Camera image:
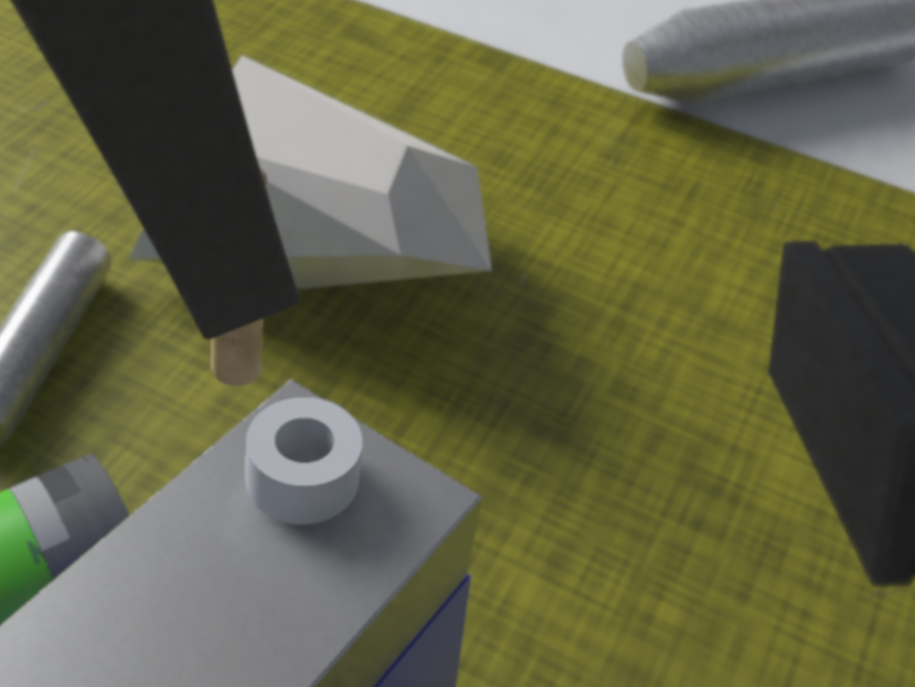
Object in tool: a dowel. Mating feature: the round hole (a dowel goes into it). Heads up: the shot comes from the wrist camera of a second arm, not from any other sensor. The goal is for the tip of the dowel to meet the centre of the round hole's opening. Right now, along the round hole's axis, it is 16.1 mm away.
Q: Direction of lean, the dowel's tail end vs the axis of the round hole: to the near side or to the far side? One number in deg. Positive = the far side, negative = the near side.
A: 0
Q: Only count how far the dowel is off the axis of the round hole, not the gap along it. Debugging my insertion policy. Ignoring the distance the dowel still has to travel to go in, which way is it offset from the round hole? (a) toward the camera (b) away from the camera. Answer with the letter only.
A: a
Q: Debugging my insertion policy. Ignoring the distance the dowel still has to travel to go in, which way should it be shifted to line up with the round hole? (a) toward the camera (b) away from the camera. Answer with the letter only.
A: b
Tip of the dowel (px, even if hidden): (236, 372)
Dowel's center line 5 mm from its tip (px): (236, 342)
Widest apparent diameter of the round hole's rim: 60 px
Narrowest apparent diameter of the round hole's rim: 45 px
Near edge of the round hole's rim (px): (304, 463)
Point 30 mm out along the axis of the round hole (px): (314, 265)
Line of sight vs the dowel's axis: 44°
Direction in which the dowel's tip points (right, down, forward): [-0.11, 0.78, 0.62]
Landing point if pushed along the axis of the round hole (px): (235, 461)
